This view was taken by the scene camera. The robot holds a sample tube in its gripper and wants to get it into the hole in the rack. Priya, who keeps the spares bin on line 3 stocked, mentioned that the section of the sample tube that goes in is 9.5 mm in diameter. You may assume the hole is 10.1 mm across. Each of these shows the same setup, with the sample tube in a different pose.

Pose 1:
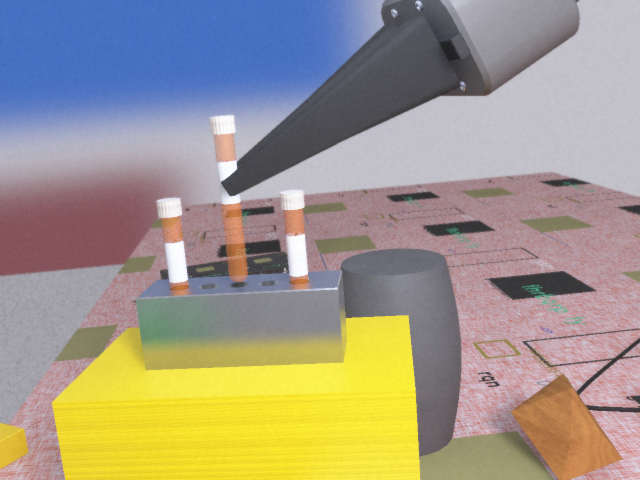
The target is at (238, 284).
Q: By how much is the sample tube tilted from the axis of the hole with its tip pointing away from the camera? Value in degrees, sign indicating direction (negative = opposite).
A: 0
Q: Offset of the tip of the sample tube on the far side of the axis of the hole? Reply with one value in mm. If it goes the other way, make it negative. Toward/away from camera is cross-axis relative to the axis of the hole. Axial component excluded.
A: -3.6

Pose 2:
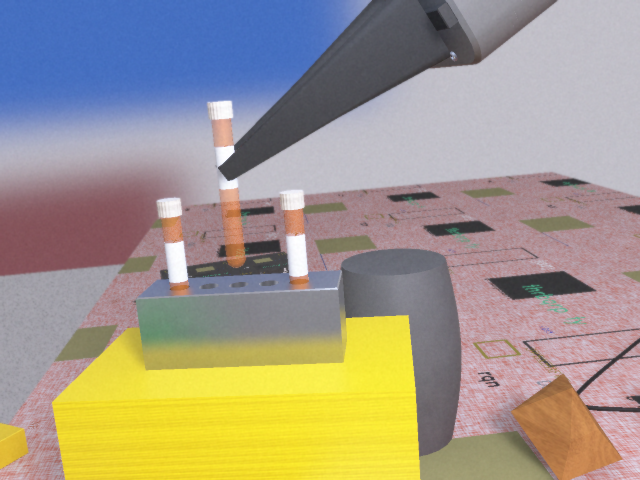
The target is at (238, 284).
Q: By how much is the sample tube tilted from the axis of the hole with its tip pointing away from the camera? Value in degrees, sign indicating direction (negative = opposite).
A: 0
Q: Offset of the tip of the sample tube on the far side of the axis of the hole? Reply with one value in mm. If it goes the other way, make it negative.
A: 0.0

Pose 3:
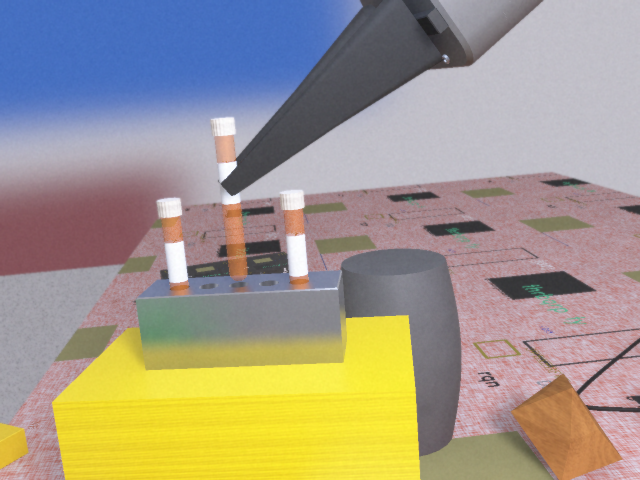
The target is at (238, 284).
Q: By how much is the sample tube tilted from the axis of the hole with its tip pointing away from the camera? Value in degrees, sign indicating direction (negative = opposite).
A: 0
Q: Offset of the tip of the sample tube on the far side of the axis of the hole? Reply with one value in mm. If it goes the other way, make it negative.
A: 4.0

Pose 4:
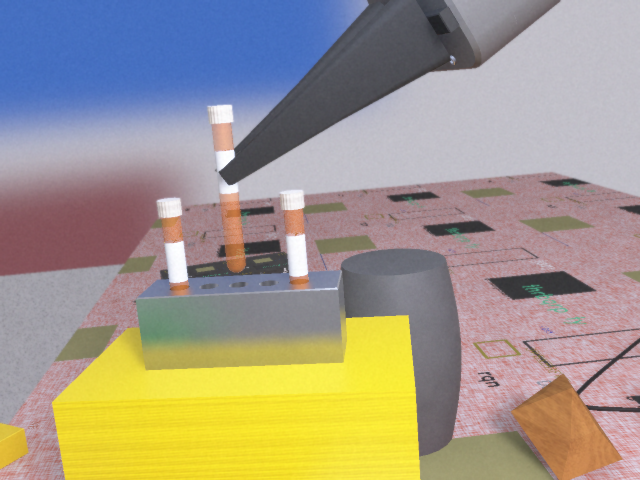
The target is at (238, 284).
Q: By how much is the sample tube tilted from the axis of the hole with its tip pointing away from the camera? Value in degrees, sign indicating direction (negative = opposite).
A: 0
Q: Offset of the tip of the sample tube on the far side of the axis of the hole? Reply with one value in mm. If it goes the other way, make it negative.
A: -2.6

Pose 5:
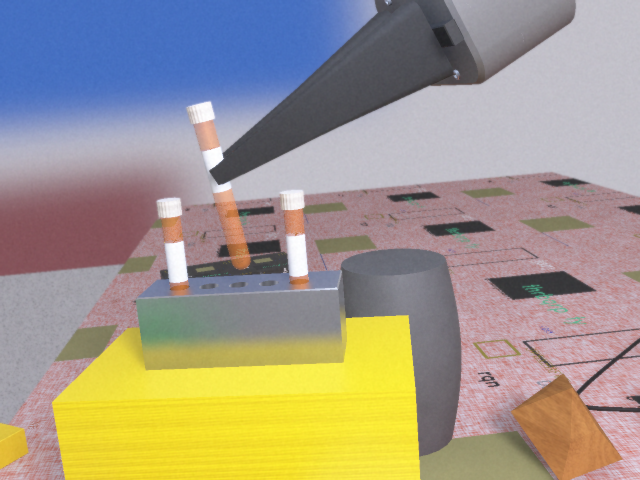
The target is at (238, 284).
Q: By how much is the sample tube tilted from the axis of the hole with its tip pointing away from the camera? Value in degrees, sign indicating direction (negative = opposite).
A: 1
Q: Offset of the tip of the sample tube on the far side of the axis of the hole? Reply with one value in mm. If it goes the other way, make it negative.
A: -7.4

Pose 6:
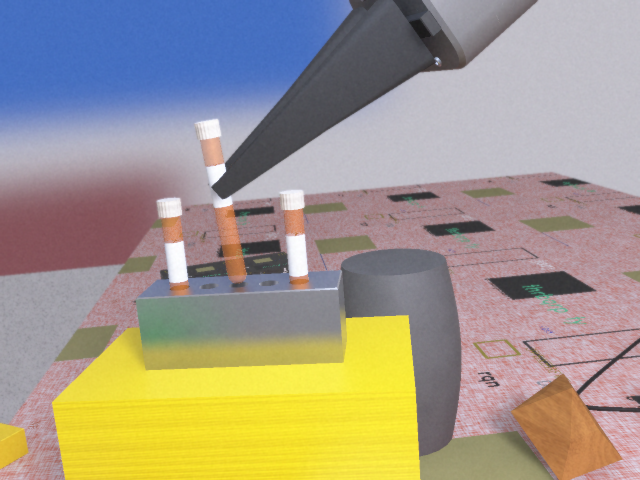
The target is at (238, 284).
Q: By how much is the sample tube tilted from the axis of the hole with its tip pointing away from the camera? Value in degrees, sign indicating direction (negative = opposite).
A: 0
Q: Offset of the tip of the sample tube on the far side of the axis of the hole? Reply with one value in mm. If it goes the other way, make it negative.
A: 0.1

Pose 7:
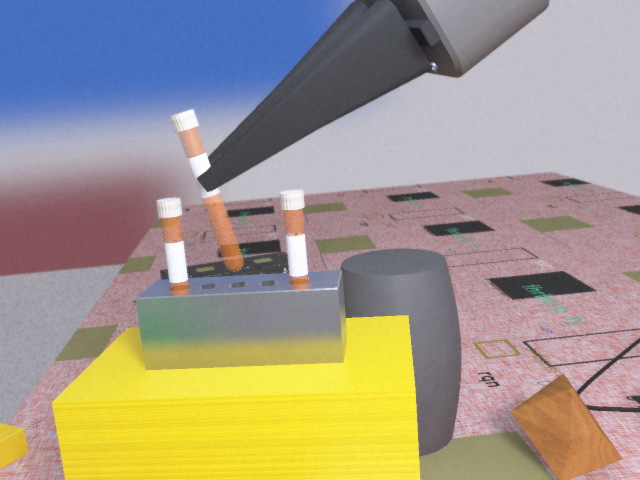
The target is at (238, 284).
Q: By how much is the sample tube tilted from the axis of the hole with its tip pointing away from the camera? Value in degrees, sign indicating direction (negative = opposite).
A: 0
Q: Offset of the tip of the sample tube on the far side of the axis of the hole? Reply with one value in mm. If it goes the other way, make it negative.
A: 0.1

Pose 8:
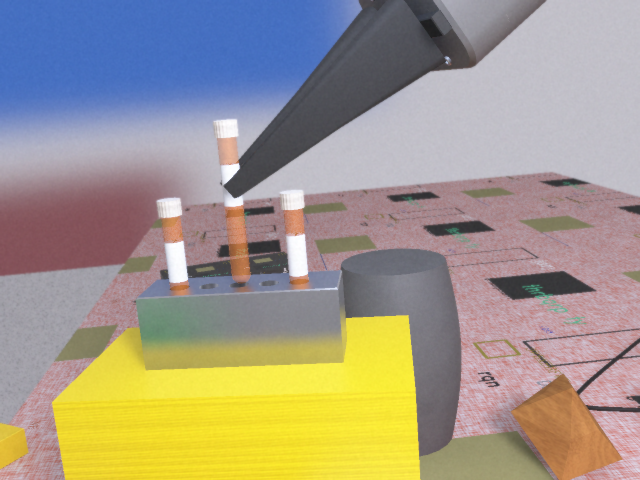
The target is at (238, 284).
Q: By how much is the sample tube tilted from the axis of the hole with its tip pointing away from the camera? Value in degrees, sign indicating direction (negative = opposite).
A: 0
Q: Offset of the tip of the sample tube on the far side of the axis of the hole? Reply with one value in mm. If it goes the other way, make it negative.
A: 1.7
